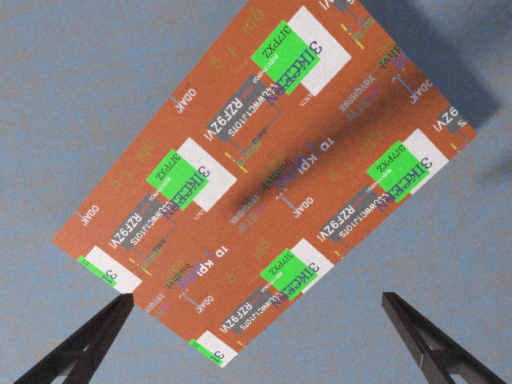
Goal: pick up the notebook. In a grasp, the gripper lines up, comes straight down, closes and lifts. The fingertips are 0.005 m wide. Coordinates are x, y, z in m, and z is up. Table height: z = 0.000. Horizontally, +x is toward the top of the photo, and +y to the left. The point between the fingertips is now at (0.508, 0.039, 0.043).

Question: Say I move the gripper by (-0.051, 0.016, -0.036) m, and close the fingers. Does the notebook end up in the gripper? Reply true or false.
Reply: false
